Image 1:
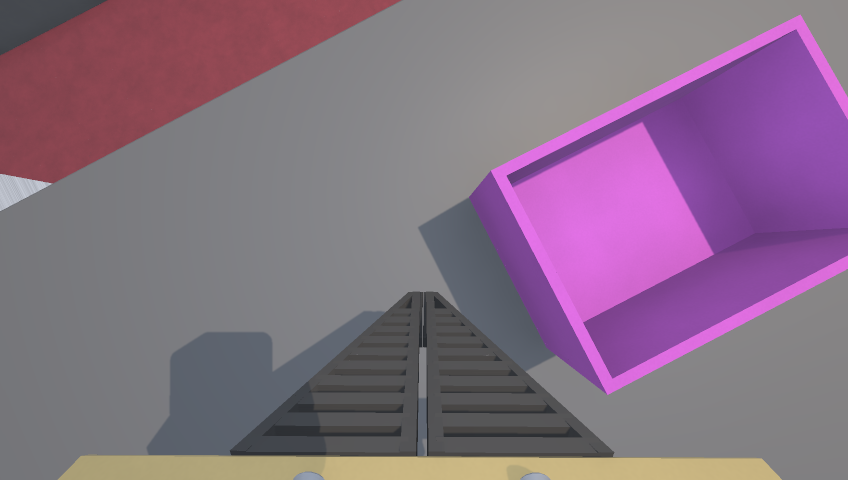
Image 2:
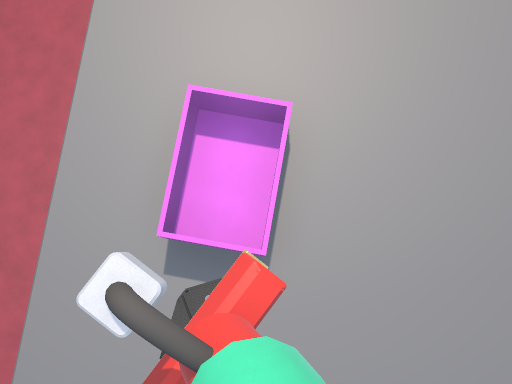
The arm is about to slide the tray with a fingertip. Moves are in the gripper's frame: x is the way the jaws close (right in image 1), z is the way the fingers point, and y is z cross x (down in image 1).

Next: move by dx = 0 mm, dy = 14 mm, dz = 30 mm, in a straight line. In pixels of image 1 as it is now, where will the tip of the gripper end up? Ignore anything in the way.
(423, 286)

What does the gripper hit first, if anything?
Nothing
